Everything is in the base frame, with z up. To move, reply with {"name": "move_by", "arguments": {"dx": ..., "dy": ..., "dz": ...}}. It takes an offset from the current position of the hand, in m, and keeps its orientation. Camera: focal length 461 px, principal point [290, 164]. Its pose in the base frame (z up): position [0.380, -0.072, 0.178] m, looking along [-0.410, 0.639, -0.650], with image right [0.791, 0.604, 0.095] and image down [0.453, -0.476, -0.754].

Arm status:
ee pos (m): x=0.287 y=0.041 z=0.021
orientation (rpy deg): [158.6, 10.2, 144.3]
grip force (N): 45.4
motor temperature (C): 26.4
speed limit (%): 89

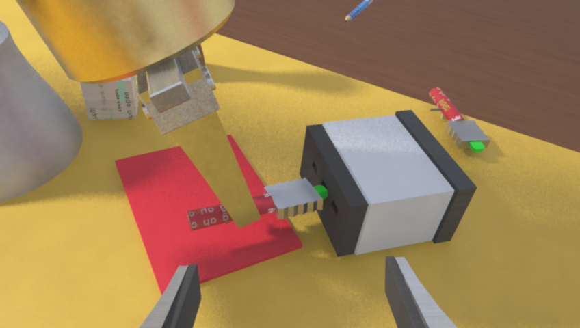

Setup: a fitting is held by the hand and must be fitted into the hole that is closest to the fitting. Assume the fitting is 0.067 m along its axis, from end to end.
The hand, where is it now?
x=0.287 y=0.041 z=0.021
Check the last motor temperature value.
26.4 C
